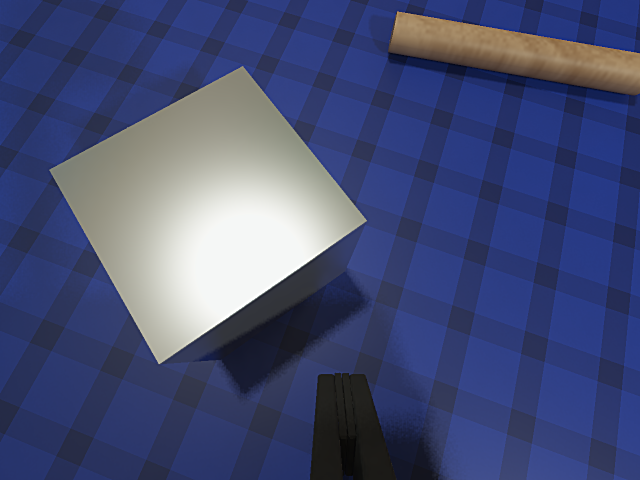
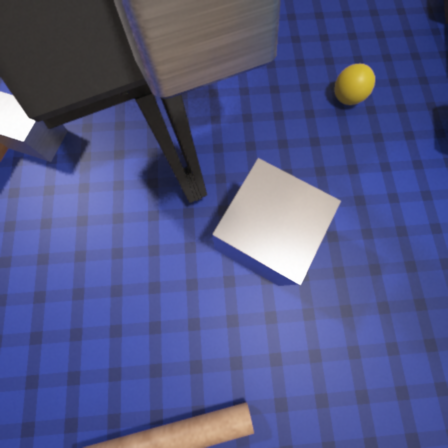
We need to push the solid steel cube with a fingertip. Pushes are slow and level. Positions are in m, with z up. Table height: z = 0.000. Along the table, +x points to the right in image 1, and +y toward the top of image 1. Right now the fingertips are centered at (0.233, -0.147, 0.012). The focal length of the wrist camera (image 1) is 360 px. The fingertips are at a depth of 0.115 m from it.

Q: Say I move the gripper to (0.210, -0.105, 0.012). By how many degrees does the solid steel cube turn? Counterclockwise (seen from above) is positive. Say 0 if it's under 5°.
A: 8

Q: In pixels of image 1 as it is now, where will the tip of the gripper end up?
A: (274, 263)
